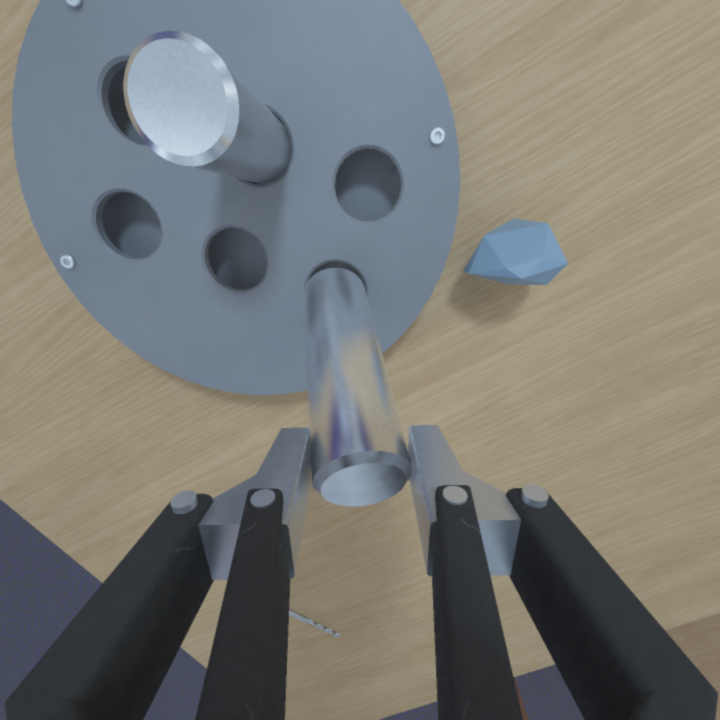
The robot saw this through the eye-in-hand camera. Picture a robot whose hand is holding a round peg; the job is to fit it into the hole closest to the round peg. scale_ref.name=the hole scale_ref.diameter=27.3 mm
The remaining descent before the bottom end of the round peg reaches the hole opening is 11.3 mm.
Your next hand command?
Tilt the round peg's back end 8 deg left and 21 deg up in the image, pivoting on its tip. Shift the round peg 2 mm down in the image. Then slide it straight in.
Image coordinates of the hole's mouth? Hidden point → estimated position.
(335,292)
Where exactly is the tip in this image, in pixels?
(334,292)
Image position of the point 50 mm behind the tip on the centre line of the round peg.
(347,378)
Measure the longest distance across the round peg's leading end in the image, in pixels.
52 px
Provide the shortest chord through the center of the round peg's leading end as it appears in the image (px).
44 px
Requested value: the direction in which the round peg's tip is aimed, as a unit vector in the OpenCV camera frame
[-0.14, -0.69, 0.71]
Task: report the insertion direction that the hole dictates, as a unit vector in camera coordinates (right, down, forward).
[0.00, -0.38, 0.92]
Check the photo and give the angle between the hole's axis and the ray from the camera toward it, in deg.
13 deg
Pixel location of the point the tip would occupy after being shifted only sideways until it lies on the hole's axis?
(334,298)
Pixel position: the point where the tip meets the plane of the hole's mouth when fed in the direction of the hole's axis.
(335,287)
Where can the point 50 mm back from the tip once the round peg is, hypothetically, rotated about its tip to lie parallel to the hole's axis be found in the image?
(323,329)
